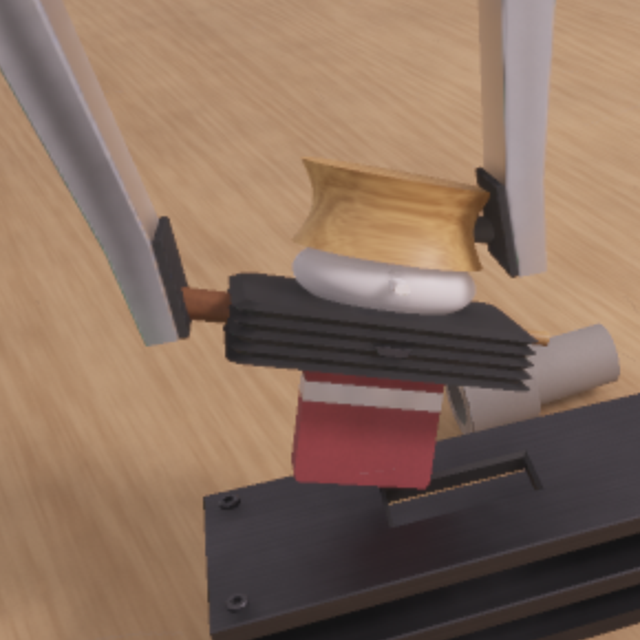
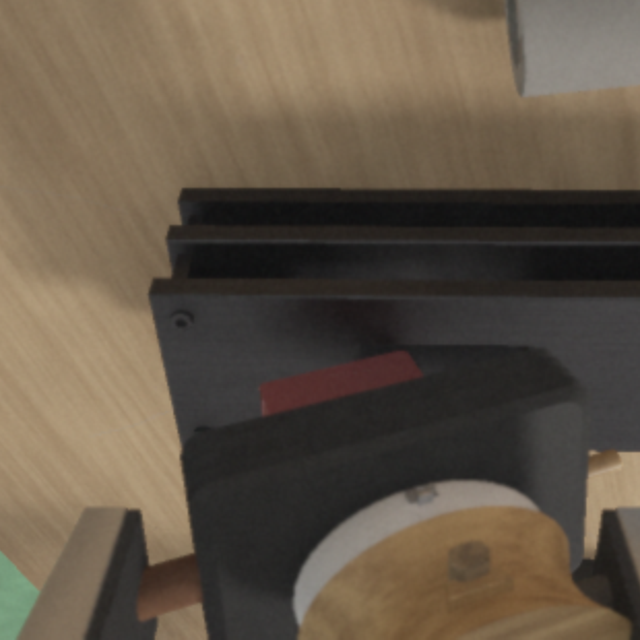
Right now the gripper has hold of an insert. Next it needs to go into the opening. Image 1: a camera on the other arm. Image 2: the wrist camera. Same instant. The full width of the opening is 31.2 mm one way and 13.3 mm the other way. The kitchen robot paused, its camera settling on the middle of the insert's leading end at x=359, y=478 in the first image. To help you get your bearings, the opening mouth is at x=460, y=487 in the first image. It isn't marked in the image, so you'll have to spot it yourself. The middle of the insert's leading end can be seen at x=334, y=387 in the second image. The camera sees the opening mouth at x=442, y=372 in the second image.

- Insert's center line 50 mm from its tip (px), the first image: x=391, y=243
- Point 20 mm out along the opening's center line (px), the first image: x=447, y=411
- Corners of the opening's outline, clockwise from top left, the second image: x=359, y=347, x=529, y=349, x=522, y=395, x=360, y=394
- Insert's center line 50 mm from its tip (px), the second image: x=447, y=611
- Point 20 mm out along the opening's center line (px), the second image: x=449, y=466
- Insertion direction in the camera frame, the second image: [0.01, -0.57, 0.82]
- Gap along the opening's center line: 6.4 mm
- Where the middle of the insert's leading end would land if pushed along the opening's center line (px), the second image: x=336, y=359
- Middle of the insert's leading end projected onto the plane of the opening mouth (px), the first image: x=365, y=501

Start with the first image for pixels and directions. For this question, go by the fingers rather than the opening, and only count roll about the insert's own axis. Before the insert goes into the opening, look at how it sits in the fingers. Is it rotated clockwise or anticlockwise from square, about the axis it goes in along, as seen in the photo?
It's rotated anticlockwise from square.

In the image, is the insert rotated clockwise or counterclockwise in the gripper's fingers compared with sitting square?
counterclockwise

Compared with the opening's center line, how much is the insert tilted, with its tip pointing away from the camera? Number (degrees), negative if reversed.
-17

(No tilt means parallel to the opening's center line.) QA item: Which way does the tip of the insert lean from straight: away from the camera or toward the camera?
The tip leans 17° toward the camera.

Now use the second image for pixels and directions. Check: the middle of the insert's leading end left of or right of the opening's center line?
Left

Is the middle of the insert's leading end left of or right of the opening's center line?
Left
